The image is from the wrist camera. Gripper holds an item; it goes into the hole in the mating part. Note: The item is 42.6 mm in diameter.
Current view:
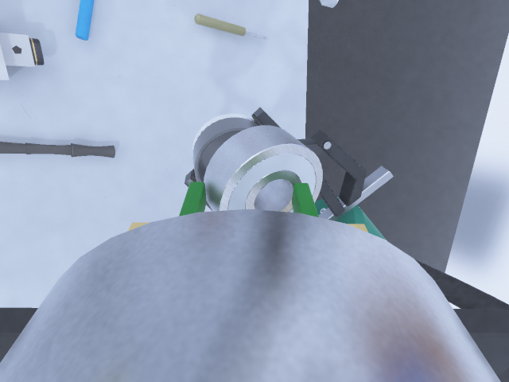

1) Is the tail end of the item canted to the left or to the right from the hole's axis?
Right
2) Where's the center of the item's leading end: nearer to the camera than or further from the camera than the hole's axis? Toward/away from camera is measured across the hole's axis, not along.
Nearer
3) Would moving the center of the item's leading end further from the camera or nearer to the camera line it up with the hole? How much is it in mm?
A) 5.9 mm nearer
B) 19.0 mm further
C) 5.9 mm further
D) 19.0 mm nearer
B
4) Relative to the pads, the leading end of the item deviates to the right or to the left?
Left
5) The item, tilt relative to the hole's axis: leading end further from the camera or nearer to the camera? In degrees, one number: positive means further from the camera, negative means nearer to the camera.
-7.9
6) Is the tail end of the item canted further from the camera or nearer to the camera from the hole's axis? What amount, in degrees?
Further, 7.9 deg
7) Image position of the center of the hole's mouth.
(238, 169)
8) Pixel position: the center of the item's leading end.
(254, 176)
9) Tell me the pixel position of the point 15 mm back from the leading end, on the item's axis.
(273, 197)
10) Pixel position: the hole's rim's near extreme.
(223, 135)
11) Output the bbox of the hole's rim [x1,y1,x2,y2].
[198, 132, 275, 201]
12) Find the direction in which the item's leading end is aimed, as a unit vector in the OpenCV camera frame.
[-0.44, -0.54, 0.71]
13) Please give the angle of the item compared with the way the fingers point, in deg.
25.8 deg
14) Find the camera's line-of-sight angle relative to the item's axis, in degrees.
42.2 deg
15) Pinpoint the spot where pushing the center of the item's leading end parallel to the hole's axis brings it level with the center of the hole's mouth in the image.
(236, 135)
